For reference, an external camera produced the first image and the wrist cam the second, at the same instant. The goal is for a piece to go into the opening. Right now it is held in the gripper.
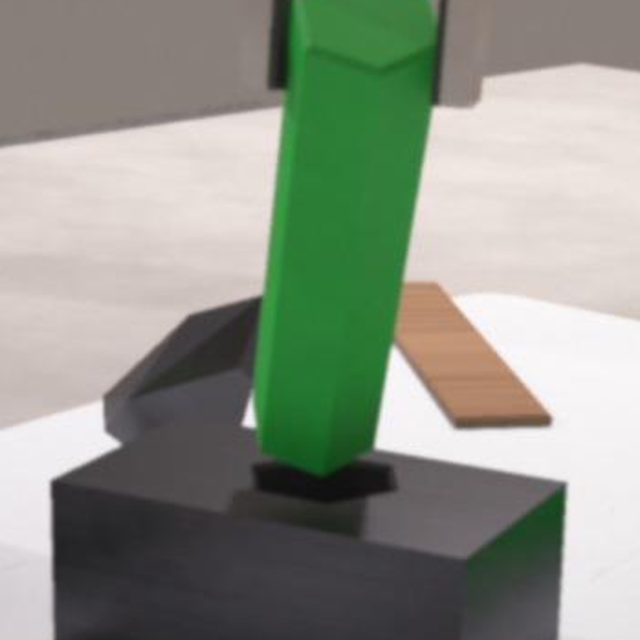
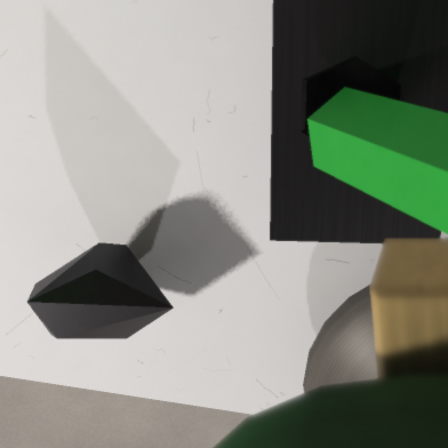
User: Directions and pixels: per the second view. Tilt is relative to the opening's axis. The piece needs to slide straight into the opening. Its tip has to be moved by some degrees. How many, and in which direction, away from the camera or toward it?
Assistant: 23 degrees, toward the camera.
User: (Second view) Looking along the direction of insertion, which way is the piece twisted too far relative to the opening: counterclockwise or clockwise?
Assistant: counterclockwise
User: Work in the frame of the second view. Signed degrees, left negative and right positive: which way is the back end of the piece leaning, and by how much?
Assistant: +23°
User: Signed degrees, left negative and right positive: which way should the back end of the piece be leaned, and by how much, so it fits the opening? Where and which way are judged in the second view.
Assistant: -23°
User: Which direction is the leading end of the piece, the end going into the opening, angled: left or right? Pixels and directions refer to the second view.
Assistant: left
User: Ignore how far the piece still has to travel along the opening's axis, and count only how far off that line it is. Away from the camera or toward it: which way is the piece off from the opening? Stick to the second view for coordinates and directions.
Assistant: away
